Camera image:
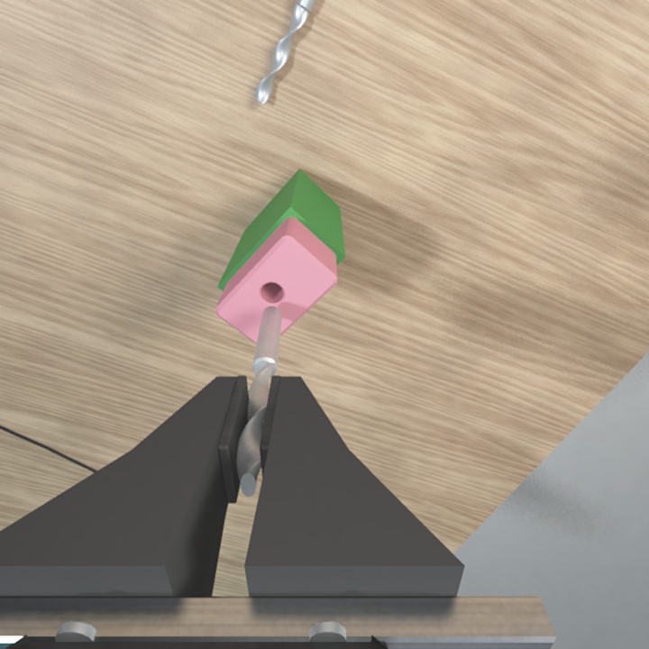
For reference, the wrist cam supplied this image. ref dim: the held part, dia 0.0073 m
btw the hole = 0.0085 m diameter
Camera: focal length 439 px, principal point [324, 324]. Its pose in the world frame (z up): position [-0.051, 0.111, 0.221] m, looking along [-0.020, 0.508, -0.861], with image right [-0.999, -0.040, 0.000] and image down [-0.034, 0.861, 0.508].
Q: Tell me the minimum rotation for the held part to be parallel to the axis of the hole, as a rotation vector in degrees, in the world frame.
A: [-2, 2, 0]
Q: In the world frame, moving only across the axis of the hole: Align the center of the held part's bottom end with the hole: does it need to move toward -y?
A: yes
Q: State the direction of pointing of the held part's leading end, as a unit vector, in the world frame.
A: [0.04, 0.03, -1.00]
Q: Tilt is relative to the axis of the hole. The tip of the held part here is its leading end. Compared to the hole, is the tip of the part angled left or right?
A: Left.
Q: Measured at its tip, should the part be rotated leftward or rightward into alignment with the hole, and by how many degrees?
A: Rightward, 2°
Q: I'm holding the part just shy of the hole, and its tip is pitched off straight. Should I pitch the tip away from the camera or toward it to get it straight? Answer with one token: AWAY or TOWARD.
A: TOWARD
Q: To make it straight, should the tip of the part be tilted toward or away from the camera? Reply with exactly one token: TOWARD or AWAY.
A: TOWARD
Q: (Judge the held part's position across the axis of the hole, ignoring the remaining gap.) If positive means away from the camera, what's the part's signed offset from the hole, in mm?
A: +4.8 mm
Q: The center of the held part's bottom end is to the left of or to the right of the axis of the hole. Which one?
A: right
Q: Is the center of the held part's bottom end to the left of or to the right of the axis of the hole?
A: right
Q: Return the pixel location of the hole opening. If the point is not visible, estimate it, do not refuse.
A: [271, 293]
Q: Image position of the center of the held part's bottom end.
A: [272, 313]
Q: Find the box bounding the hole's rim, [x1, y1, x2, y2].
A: [260, 283, 283, 304]
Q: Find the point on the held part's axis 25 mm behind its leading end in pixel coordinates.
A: [267, 351]
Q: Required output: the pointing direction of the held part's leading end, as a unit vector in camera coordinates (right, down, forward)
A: [-0.04, -0.49, 0.87]
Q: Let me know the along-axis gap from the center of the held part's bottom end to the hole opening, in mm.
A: 6.0
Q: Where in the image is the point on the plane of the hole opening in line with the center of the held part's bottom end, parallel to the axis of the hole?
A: [273, 306]
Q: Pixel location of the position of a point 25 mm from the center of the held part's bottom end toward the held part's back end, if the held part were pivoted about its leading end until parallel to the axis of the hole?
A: [264, 352]
